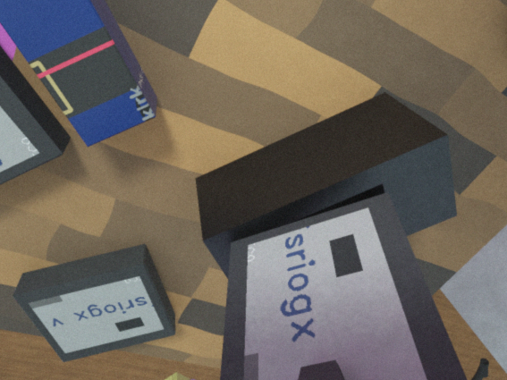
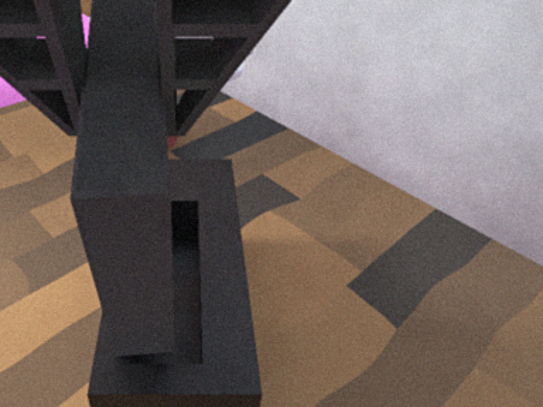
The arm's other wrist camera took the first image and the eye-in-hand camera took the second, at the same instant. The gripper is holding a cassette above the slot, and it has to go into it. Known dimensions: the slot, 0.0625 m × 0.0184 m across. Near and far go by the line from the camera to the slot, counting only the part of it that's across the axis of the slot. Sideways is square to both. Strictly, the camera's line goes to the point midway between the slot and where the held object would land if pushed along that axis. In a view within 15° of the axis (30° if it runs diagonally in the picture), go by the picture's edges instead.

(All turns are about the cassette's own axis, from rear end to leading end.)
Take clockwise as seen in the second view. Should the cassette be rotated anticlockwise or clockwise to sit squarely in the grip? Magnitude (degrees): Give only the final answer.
Clockwise, 5 degrees
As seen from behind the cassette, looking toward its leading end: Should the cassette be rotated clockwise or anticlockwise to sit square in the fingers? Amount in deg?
Clockwise, 5 degrees
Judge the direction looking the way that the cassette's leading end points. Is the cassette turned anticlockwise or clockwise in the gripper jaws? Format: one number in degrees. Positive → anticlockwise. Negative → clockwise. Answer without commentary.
+5
